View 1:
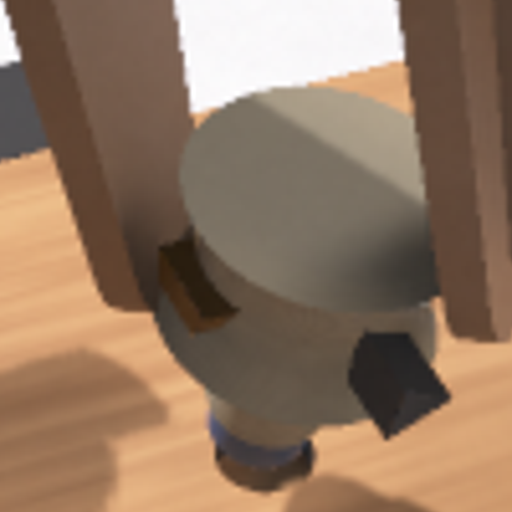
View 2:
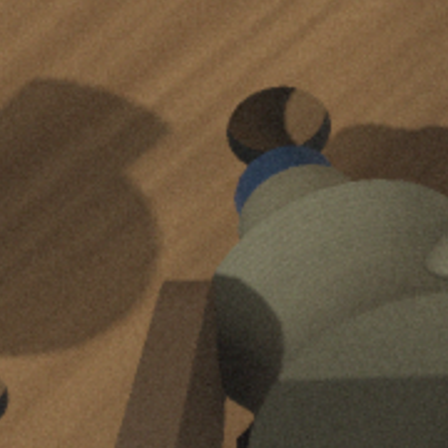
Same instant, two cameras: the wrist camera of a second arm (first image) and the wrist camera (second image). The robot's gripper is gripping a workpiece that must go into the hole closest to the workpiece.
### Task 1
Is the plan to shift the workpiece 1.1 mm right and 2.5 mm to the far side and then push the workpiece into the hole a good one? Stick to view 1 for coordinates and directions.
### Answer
Not yet. Swing the workpiece's rear end 10° left and 4° to the far side, pivoting on its tip. Then make that move, and slide it straight in.
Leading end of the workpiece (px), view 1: [256, 429]
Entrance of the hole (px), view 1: [265, 454]
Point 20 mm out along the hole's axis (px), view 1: [270, 328]
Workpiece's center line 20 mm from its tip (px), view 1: [295, 311]
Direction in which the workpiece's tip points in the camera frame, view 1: [-0.18, 0.63, 0.76]
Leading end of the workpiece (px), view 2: [283, 186]
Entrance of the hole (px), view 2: [279, 130]
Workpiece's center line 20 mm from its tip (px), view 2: [343, 302]
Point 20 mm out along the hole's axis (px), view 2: [300, 241]
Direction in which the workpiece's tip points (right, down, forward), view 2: [-0.37, -0.53, 0.76]
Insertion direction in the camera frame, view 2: [-0.18, -0.54, 0.82]
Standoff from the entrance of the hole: 6.8 mm
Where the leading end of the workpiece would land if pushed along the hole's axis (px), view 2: [276, 150]
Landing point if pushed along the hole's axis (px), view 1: [255, 470]
